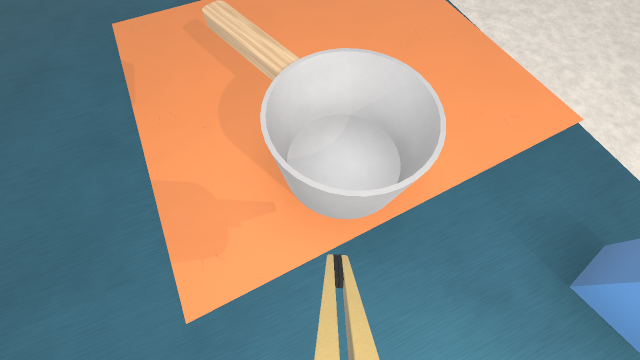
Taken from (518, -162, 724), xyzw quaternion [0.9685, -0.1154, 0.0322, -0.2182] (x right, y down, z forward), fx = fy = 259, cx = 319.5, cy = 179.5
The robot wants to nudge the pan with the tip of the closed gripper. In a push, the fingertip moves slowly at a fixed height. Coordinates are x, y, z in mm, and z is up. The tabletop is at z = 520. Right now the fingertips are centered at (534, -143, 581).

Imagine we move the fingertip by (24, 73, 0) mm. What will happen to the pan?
It slides along with almost no turn.

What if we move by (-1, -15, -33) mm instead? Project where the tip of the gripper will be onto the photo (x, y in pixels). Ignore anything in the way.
(338, 291)

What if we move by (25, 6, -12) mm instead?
(373, 241)

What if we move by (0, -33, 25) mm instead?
(363, 332)

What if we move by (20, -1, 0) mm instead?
(373, 250)

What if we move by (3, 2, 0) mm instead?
(341, 253)

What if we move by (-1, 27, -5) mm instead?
(322, 214)

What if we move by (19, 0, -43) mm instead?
(359, 261)
